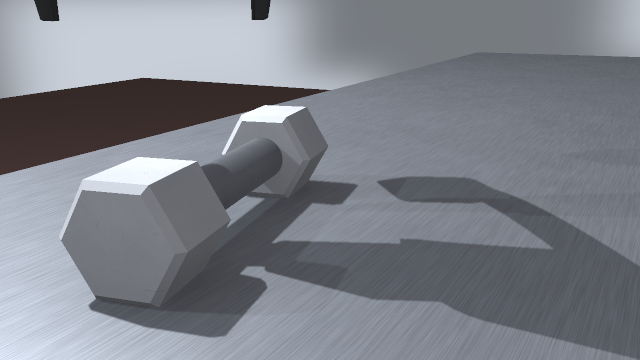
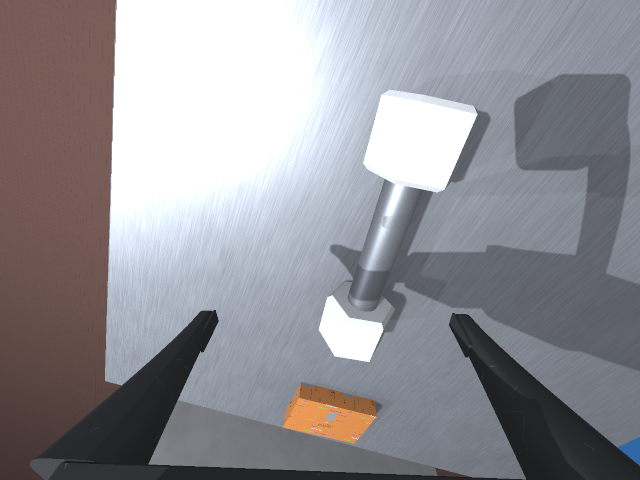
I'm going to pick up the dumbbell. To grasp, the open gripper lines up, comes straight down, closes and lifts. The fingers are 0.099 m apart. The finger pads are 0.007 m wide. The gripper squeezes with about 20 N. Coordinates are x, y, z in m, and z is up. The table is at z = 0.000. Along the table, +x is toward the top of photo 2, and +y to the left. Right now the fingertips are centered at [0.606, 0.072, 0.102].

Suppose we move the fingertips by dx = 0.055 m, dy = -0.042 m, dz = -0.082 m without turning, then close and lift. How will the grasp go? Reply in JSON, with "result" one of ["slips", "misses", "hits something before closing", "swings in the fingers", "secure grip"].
{"result": "swings in the fingers"}

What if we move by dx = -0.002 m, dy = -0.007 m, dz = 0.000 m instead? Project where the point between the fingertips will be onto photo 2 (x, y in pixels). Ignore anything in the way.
[348, 321]

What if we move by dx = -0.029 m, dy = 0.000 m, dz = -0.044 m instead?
[330, 298]
